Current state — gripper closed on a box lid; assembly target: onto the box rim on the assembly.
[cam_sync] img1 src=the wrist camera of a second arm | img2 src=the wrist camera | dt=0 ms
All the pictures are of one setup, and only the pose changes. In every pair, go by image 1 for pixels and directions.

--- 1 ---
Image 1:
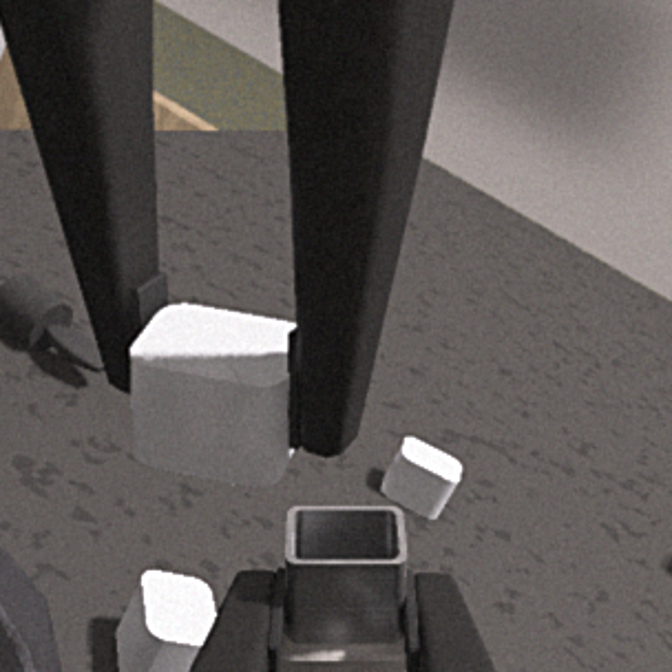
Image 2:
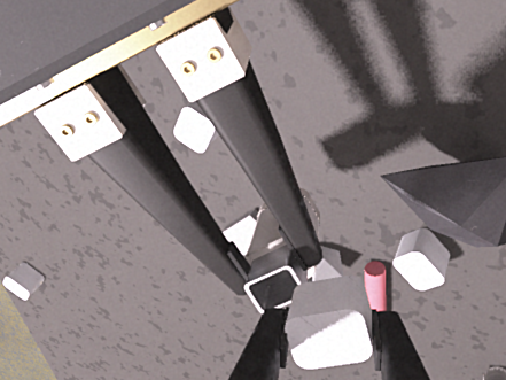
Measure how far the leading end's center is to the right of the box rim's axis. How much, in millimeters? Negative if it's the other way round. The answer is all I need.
-18.7

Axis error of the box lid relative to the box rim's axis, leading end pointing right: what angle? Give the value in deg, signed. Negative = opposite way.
-4

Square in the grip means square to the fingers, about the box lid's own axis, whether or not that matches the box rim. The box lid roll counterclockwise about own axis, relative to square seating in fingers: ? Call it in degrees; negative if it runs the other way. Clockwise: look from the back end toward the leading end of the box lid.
15

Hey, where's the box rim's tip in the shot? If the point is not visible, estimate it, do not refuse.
[345, 533]

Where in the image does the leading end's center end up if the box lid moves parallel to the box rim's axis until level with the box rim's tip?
[221, 511]

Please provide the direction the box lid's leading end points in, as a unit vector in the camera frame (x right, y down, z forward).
[-0.08, 0.87, 0.49]

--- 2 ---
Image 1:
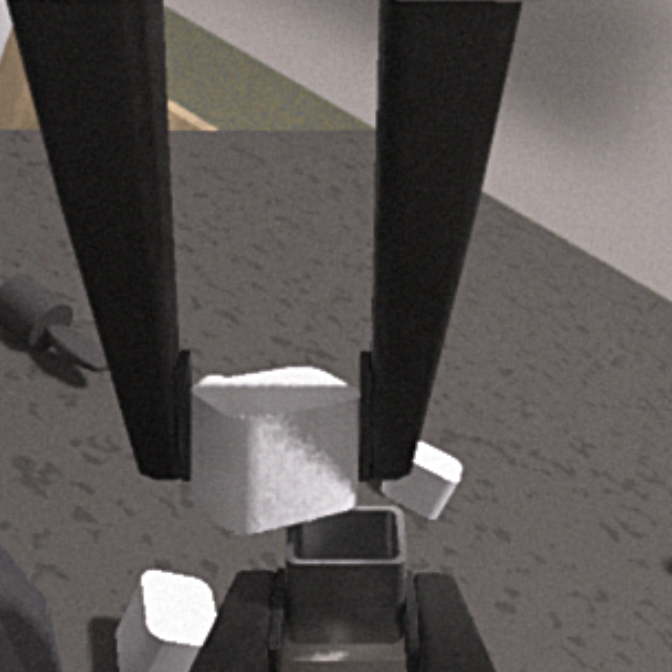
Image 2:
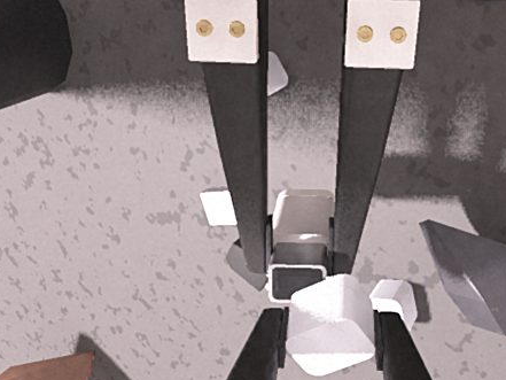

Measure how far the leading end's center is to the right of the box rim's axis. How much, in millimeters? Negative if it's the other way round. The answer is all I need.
-10.7

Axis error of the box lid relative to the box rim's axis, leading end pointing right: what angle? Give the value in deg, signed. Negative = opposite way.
-1

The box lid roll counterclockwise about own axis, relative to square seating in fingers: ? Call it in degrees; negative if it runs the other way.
32

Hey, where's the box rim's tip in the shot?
[345, 533]

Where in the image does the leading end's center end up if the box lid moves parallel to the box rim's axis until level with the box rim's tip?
[274, 515]

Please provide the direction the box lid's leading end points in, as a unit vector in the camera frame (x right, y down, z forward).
[-0.03, 0.97, 0.24]

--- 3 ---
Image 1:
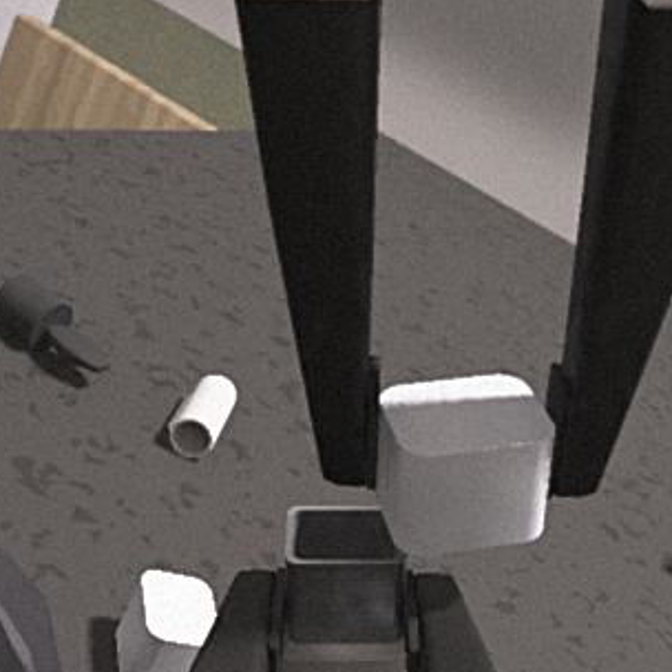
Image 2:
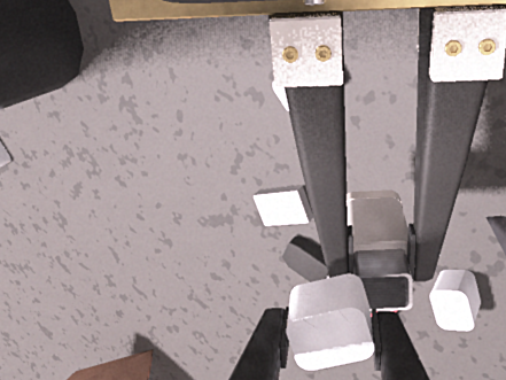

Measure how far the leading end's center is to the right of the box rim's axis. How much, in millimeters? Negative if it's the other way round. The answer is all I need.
16.3

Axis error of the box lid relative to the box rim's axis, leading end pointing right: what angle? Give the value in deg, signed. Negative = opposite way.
0

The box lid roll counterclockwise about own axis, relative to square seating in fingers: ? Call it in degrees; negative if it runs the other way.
16

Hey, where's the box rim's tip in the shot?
[345, 533]

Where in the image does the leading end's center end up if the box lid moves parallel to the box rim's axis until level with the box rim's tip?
[455, 534]

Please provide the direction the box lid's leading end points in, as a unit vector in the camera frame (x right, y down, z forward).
[-0.01, 0.88, 0.47]

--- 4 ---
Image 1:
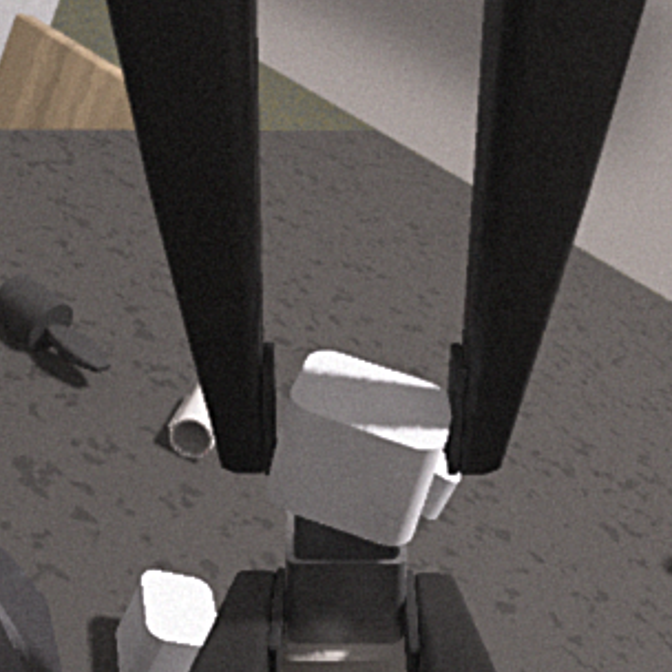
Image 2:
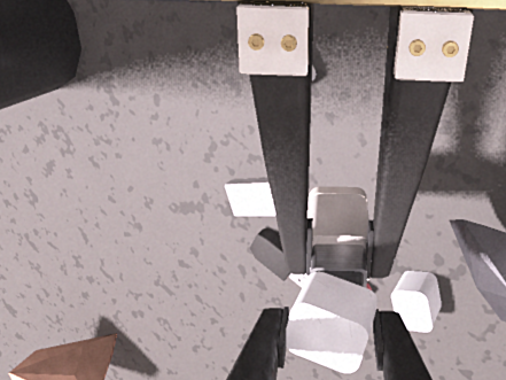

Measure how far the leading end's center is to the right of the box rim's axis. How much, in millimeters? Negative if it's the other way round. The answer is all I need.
-0.2

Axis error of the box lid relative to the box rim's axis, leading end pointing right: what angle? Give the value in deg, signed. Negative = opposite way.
-13

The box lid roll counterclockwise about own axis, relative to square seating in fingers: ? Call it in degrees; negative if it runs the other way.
-14

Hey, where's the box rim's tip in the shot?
[345, 533]

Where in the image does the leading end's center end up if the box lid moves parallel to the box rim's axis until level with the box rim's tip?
[344, 524]

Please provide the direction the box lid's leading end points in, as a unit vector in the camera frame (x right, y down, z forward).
[-0.23, 0.86, 0.45]
